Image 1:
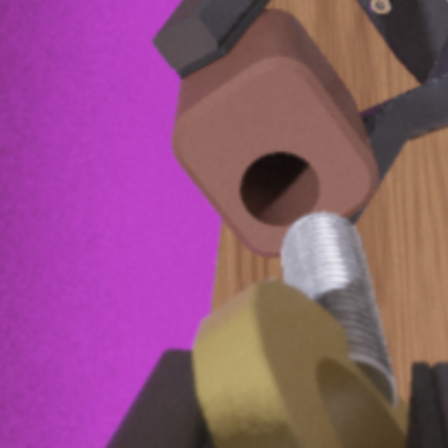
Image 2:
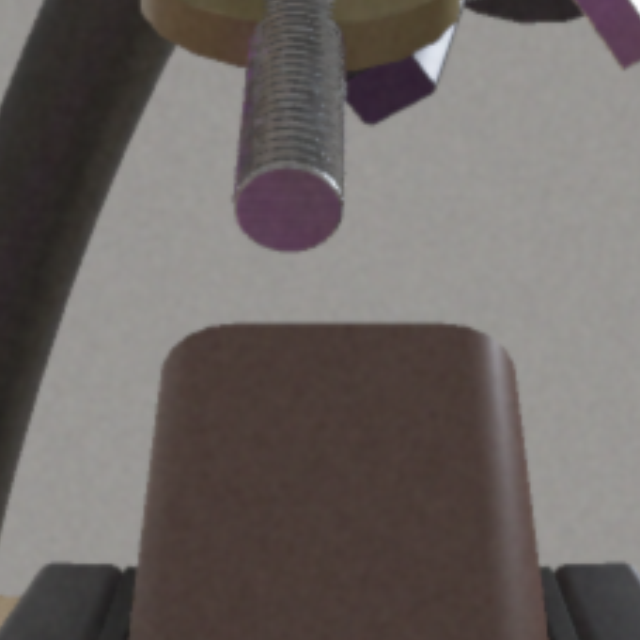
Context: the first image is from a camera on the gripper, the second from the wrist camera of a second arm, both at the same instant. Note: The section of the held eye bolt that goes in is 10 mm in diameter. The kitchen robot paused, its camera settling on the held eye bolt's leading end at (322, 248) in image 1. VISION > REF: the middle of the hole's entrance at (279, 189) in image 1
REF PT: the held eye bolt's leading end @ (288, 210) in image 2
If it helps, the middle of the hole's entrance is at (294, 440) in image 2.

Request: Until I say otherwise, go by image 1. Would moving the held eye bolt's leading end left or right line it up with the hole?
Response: Left

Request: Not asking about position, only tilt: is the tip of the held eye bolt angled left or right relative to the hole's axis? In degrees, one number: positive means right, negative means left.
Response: 0

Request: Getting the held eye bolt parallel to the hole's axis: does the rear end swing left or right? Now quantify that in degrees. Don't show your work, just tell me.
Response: 0 deg

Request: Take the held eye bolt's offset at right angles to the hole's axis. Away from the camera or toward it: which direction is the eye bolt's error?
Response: Toward the camera.

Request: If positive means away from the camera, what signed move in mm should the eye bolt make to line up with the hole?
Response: +1.1 mm
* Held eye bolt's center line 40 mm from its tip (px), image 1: (351, 433)
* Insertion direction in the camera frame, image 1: [-0.09, -0.37, 0.93]
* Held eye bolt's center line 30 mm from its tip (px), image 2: (297, 40)
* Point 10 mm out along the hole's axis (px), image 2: (296, 353)
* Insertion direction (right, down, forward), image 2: [0.00, 0.66, -0.75]
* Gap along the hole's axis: 23.8 mm
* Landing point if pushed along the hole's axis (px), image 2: (280, 399)
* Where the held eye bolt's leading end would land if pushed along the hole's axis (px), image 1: (309, 177)

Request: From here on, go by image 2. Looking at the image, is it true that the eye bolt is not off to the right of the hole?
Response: Yes

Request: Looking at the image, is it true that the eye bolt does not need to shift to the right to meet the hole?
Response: No

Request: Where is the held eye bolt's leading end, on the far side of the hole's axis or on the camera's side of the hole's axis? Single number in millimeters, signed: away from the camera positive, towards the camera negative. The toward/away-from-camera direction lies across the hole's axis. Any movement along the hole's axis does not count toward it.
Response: -4.3

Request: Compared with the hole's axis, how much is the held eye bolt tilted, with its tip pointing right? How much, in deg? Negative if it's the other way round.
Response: 0

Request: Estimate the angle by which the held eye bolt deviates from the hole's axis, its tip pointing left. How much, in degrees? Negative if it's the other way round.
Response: 0
